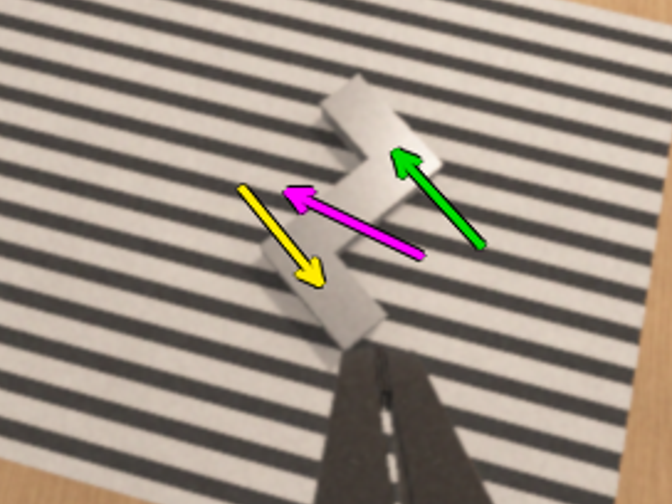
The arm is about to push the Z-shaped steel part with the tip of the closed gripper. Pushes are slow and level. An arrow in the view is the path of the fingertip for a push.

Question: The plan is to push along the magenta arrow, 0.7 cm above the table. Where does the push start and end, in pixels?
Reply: From (420, 255) to (289, 192)

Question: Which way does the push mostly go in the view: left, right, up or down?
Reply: left

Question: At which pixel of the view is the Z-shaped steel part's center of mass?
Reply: (351, 209)

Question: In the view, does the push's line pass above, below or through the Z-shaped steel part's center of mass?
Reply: Below it

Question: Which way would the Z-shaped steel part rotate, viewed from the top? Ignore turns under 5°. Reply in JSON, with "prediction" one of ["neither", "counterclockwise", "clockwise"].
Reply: {"prediction": "clockwise"}
